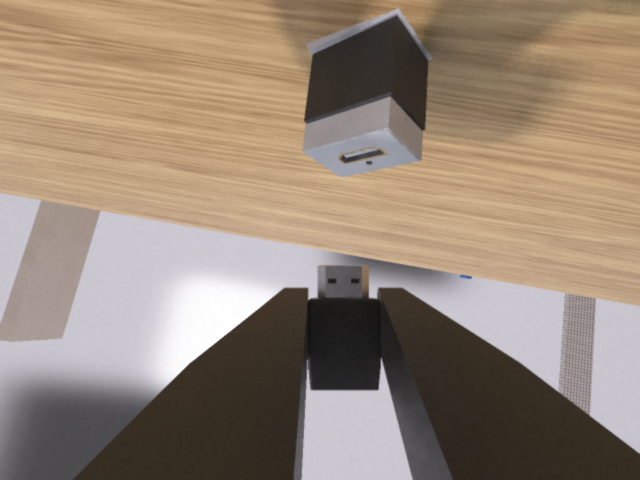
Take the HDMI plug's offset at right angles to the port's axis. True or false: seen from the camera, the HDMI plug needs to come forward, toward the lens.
False

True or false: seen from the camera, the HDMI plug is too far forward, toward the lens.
True

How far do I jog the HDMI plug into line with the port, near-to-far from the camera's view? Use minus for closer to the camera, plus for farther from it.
+3.2 mm

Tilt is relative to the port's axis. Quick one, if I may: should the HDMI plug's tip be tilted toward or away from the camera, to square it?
Away

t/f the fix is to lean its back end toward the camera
true

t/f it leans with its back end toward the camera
false

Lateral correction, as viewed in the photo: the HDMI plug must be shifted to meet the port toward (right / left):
Right

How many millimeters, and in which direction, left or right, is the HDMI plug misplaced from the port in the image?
2.0 mm, left

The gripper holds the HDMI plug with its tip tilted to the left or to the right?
The tip is tilted to the left.

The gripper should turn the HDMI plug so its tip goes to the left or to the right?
So the tip goes to the right.
